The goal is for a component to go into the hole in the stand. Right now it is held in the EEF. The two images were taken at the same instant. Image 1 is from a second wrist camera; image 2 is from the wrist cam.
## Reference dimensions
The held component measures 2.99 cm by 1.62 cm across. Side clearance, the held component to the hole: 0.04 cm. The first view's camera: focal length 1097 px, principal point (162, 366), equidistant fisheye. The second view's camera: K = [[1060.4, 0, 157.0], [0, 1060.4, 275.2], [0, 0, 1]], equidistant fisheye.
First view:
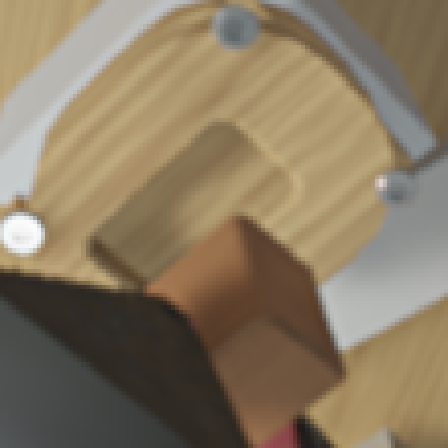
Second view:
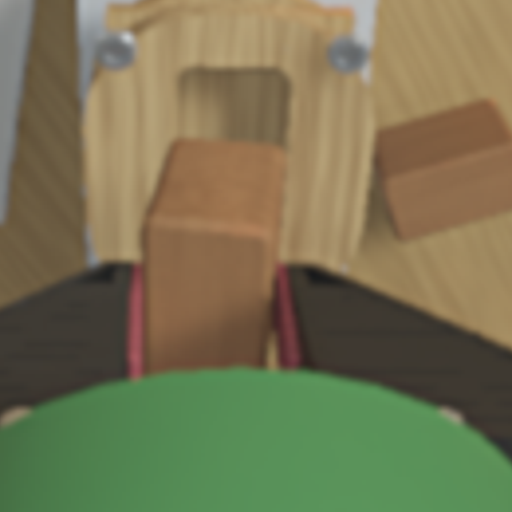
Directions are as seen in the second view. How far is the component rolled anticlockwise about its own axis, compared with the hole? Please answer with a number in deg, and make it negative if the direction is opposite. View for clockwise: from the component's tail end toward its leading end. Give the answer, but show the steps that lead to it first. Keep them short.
Across its leading end, its midline runs from (174, 225) to (274, 235)
Matched to the hole, that would run from (174, 225) to (274, 235)
So it's rolled about 0°
=> 0
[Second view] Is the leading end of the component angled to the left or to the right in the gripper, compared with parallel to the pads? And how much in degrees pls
9° right
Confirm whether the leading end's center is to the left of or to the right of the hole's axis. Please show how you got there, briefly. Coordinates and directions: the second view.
Leading end at (224, 230), hole at (228, 159)
Gap along the axis ≈ 21.8 mm
Pushed straight in, it lands at (218, 155)
Its miss has a component of 9.3 px to the left
Scale that way ≈ 6.25 px/mm
Offset = 9.3 / 6.25 = 1.5 mm
=> left
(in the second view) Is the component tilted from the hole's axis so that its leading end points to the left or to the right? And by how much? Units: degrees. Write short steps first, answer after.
Leading end at (224, 230)
20 mm back along its center line: (205, 314)
If it were straight, that would be at (231, 316)
The difference has a component of 25.5 px to the left
At about 7.87 px/mm, that's 25.5 / 7.87 = 3.2 mm
Its tail end leans asin(3.2 / 20) = 9° that way, so its leading end points to the right
=> 9° right
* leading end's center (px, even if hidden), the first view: (198, 305)
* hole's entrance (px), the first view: (192, 219)
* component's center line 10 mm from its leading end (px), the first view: (208, 353)
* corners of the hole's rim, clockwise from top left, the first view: (83, 247), (225, 117), (304, 191), (162, 312)
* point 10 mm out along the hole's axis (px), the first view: (193, 251)
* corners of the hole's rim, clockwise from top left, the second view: (175, 71), (287, 73), (275, 239), (174, 239)
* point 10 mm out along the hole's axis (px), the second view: (231, 192)
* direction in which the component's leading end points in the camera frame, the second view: [0.17, -0.57, 0.80]
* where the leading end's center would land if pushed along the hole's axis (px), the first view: (196, 228)
